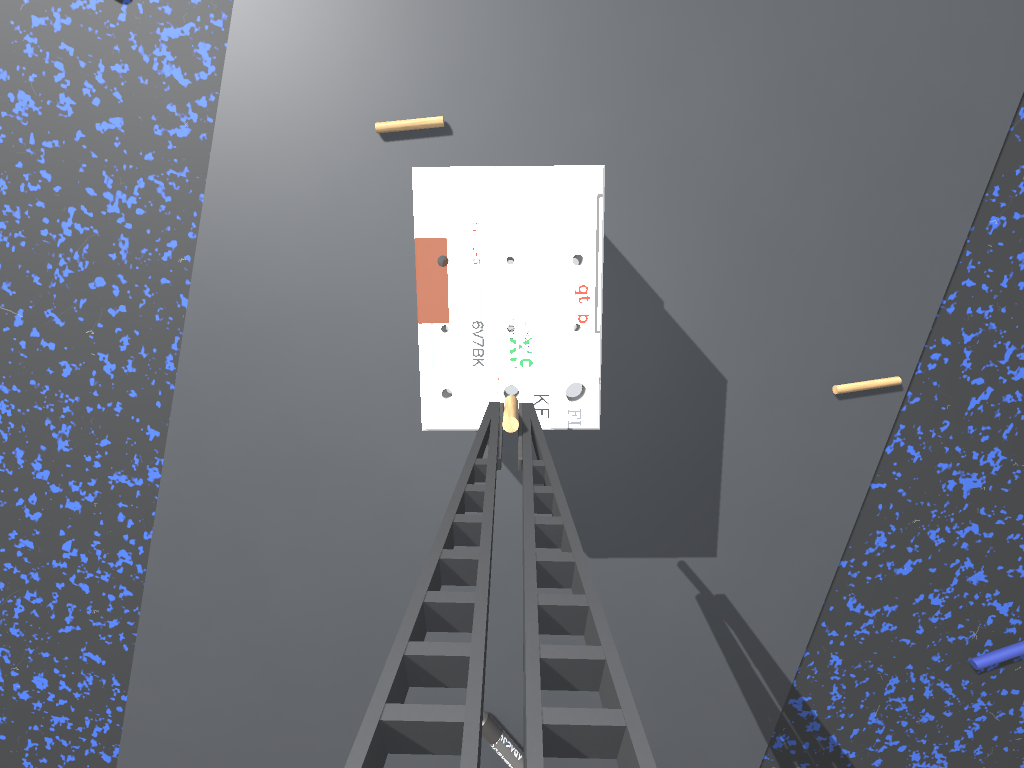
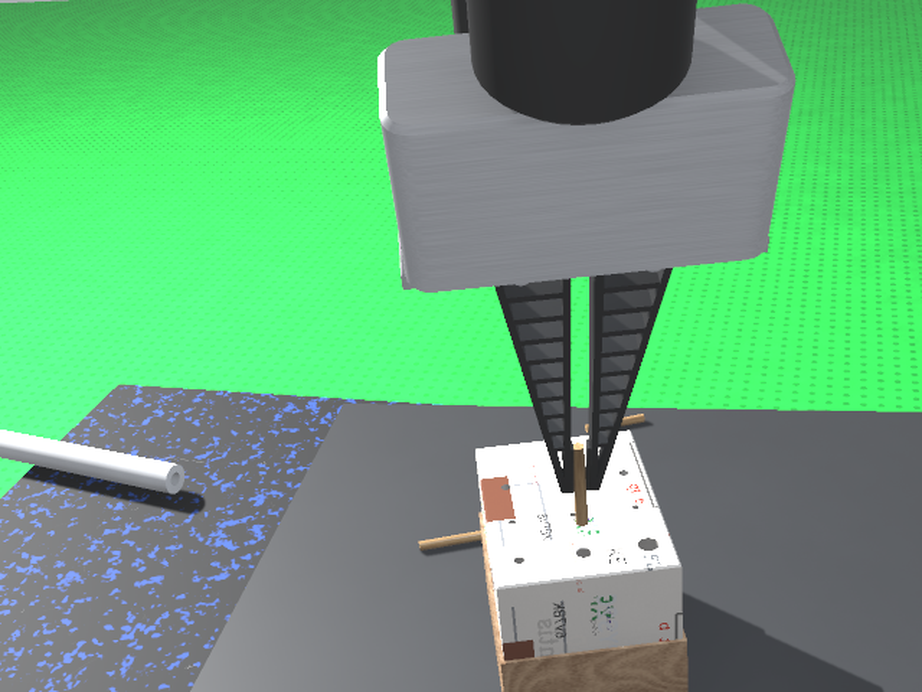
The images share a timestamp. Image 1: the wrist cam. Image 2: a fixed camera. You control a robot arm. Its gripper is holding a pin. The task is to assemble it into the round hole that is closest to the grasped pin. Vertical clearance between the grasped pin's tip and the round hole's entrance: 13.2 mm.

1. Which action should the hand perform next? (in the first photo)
It's lined up and straight, so guide it straight in.
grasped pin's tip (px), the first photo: (511, 401)
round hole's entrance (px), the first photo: (511, 393)
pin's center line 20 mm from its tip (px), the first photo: (510, 415)
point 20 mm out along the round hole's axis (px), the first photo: (511, 404)
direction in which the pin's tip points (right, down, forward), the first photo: [0.00, -0.16, 0.99]
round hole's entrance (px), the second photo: (583, 552)
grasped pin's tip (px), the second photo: (582, 522)
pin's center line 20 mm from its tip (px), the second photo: (579, 474)
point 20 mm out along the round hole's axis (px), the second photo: (581, 505)
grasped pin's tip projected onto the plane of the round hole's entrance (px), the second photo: (583, 552)
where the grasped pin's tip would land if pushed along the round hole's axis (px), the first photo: (511, 394)

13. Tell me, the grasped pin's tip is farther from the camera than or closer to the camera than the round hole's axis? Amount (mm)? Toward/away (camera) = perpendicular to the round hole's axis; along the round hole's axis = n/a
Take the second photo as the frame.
0.4 mm closer
